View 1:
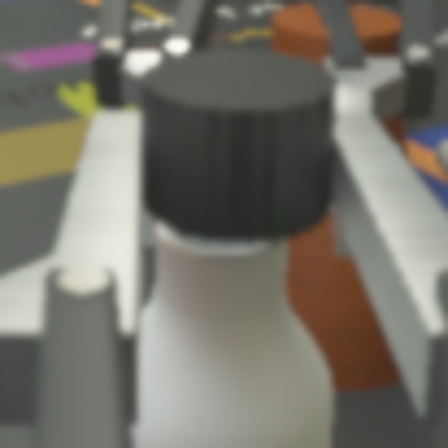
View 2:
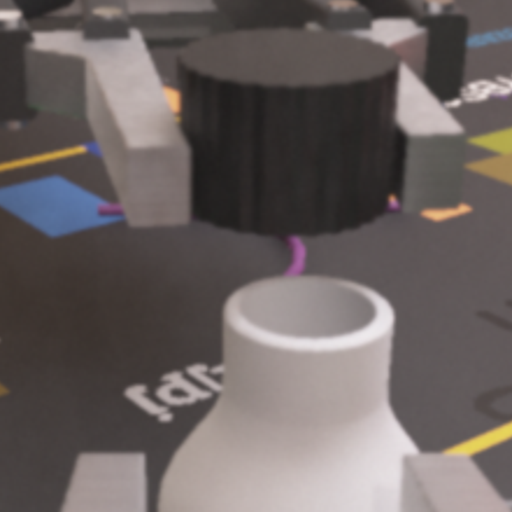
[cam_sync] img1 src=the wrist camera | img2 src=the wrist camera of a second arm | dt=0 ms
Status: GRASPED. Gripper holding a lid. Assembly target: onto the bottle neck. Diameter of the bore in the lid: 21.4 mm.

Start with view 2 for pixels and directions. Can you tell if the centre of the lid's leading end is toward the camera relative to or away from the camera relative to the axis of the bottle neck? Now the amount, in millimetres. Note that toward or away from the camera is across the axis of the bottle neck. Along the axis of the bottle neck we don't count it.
Away, 11.3 mm

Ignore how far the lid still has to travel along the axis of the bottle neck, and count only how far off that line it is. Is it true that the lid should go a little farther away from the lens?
No

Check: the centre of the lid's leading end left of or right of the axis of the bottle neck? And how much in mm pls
Left, 3.5 mm

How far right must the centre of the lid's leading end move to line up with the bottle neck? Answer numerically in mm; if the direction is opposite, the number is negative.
3.5

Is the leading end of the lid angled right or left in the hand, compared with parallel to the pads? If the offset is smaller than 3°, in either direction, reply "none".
none
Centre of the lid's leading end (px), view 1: [235, 199]
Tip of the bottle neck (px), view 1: [221, 224]
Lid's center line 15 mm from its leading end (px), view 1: [238, 96]
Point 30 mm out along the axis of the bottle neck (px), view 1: [225, 34]
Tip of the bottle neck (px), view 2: [308, 308]
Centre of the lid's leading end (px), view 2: [283, 197]
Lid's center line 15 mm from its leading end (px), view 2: [287, 77]
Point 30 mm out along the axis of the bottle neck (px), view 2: [319, 59]
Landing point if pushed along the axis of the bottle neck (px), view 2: [280, 269]
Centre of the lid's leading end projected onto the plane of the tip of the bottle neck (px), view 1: [233, 263]

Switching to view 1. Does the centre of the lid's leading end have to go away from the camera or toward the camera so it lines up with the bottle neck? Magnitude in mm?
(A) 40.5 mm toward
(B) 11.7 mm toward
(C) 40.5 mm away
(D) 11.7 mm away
D

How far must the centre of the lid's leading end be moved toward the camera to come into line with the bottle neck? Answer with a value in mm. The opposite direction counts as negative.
-11.7
